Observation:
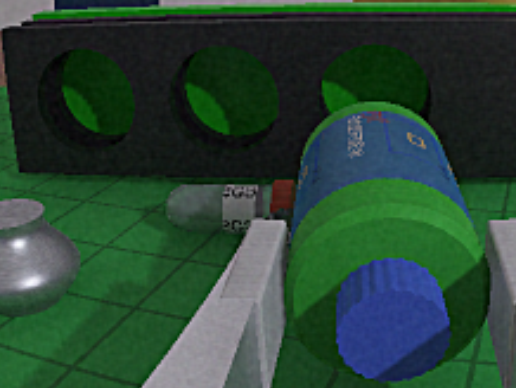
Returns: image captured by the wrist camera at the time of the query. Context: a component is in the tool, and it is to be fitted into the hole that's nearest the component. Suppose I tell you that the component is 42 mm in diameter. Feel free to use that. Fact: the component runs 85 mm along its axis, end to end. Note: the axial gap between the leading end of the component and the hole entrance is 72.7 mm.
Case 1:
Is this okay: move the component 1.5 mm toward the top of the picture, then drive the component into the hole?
No. Swing the component's rear end 3° to the left, pivoting on its leading end. Then make that move, and push it straight in.
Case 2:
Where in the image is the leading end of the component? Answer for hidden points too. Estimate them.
(373, 168)
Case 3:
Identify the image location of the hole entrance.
(374, 100)
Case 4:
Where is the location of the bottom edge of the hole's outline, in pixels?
(374, 155)
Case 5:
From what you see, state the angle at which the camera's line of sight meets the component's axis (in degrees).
22°
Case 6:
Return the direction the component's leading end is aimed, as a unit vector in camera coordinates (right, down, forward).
[-0.06, -0.28, 0.96]
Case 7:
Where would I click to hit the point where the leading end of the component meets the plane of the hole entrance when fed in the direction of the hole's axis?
(374, 104)
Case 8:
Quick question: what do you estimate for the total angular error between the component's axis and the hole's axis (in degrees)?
3°
